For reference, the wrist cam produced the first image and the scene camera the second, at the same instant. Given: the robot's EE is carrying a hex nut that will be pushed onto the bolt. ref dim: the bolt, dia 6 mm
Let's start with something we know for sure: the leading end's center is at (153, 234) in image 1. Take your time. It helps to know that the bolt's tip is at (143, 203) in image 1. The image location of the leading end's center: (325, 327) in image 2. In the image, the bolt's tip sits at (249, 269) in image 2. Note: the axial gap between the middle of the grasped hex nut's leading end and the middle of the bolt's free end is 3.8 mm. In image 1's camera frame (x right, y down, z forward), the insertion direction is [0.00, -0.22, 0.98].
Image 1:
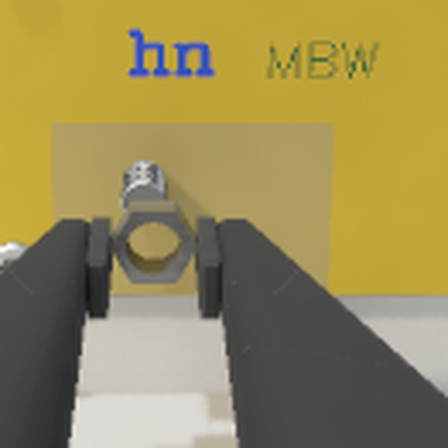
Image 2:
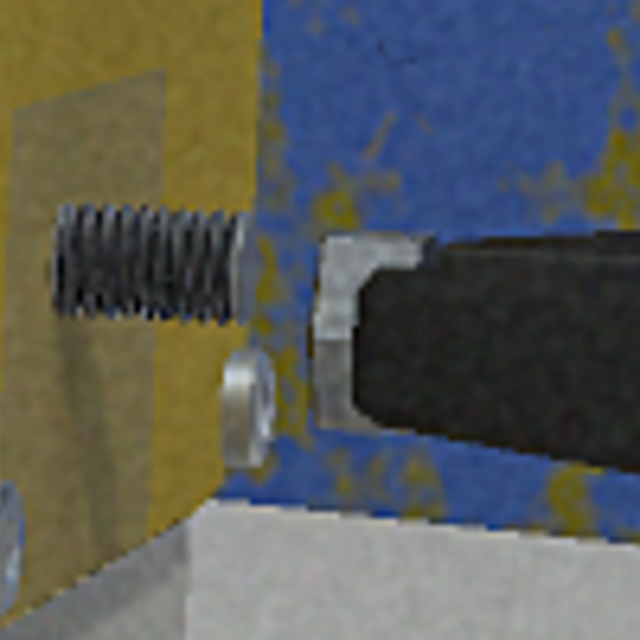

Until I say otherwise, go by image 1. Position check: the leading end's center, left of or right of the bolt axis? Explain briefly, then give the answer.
Leading end at (153, 234), bolt at (143, 203)
Gap along the axis ≈ 3.8 mm
Pushed straight on, it lands at (153, 223)
Its miss has a component of 10.8 px right
Scale that way ≈ 7.52 px/mm
Offset = 10.8 / 7.52 = 1.4 mm
Final answer: right
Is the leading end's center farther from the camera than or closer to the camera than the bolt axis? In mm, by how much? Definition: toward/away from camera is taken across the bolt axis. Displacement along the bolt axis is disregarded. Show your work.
Image 1: leading end at (153, 234), bolt at (143, 203)
Image 2: leading end at (325, 327), bolt at (249, 269)
Let g be the gap along the axis, d the offset away from image 1's camera, and s the offset to the right in image 1
s ≈ 1.4 mm
In image 1 it looks 3.9 mm out along the axis: 0.34 g + 0.94 d - 0.01 s = 3.9
In image 2 it looks 4.0 mm out along the axis: 0.98 g + 0.01 d + 0.18 s = 4.0
Solving: g = 3.8 mm, d = 2.8 mm
Final answer: 2.8 mm farther
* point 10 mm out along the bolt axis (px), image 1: (142, 230)
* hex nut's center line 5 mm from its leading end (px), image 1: (153, 248)
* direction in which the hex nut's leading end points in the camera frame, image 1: [0.00, -0.22, 0.98]
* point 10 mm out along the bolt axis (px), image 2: (445, 280)
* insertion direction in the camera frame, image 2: [-0.98, -0.04, 0.18]
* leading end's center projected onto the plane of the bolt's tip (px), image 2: (252, 323)
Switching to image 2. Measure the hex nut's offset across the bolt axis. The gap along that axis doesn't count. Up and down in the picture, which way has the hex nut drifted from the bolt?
Down
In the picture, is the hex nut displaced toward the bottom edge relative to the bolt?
Yes
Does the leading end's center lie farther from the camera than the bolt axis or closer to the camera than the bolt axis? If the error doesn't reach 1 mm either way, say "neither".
farther
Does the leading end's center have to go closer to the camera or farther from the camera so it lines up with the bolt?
closer
